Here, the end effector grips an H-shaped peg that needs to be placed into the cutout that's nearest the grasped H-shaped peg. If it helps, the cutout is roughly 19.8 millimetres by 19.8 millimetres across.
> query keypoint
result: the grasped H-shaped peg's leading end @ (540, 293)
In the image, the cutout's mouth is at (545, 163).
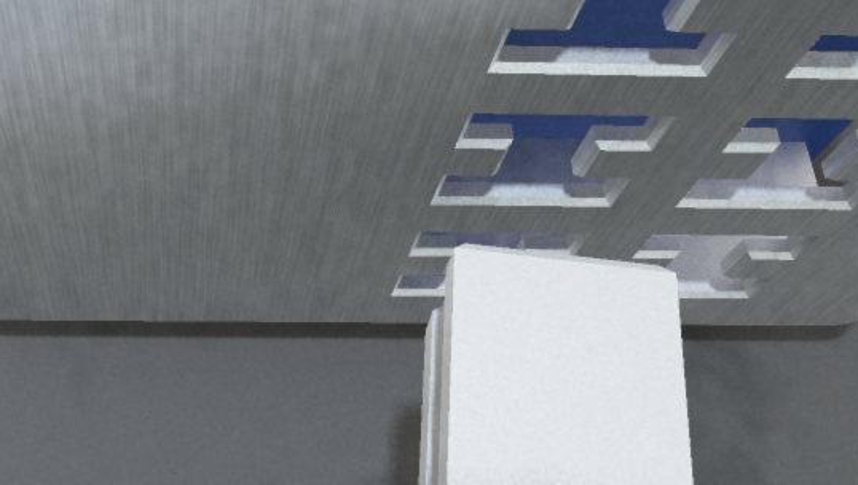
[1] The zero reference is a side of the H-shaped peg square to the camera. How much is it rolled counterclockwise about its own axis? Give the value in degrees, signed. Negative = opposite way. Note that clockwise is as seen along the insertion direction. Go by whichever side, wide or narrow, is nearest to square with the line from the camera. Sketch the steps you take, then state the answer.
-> Across its leading end, its midline runs from (451, 283) to (631, 304)
Square to the camera, that would run from (450, 291) to (634, 296)
So it's rolled about 12° clockwise
Final answer: -12

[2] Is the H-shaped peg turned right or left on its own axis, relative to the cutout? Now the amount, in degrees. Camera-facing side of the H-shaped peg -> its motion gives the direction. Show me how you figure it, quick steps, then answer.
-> Across its leading end, its midline runs from (451, 283) to (631, 304)
Matched to the cutout, that would run from (452, 281) to (630, 305)
So it's rolled about 3° left
Final answer: 3 degrees left

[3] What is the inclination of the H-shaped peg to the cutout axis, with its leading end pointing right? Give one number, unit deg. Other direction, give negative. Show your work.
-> Leading end at (540, 293)
10 mm back along its center line: (542, 394)
If it were straight, that would be at (555, 396)
The difference has a component of 13.2 px left
At about 11.22 px/mm, that's 13.2 / 11.22 = 1.2 mm
Its tail end leans asin(1.2 / 10) = 7° that way, so its leading end points right
Final answer: +7

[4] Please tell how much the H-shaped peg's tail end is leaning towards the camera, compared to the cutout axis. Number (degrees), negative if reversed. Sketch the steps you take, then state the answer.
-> Leading end at (540, 293)
10 mm back along its center line: (542, 394)
If it were straight, that would be at (555, 396)
The difference has a component of 2.6 px closer to the camera
At about 3.11 px/mm, that's 2.6 / 3.11 = 0.8 mm
Its tail end leans asin(0.8 / 10) = 5° that way, so its leading end points farther from the camera
Final answer: +5

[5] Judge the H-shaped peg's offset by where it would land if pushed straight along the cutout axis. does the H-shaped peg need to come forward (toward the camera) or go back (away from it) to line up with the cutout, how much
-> back, 8.7 mm

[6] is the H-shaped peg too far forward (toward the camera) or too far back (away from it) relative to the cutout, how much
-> too far forward, 8.7 mm

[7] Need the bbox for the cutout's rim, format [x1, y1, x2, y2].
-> [441, 117, 659, 203]

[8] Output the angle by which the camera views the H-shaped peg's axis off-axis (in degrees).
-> 65

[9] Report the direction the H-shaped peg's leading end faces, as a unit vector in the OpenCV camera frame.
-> [0.13, -0.83, 0.54]

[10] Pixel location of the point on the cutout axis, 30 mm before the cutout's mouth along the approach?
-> (588, 439)

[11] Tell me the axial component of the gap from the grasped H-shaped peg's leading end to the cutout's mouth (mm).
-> 18.0

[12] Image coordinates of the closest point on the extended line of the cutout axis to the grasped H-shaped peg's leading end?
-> (570, 321)
